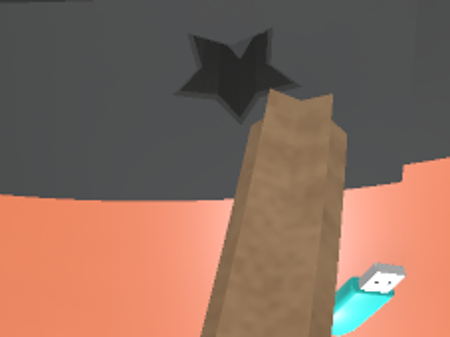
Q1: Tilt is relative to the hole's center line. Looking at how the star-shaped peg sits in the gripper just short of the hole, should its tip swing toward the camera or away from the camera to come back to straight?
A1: Its tip should swing 4° away from the camera.
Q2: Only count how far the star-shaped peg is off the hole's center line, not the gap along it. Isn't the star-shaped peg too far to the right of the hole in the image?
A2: Yes
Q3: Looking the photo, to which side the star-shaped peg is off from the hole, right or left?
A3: Right
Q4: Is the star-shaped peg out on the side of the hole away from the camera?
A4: Yes
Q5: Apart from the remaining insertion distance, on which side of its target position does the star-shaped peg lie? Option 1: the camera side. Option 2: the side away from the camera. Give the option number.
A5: 2
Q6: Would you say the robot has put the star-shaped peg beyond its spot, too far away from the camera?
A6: Yes
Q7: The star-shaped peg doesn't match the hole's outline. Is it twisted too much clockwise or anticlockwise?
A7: clockwise
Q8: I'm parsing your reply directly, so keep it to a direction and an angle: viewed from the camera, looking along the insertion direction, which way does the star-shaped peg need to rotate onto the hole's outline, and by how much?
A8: counterclockwise 4°
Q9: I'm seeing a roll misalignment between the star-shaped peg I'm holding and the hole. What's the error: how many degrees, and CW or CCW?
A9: 4° CW
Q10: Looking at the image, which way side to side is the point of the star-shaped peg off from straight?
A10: Right
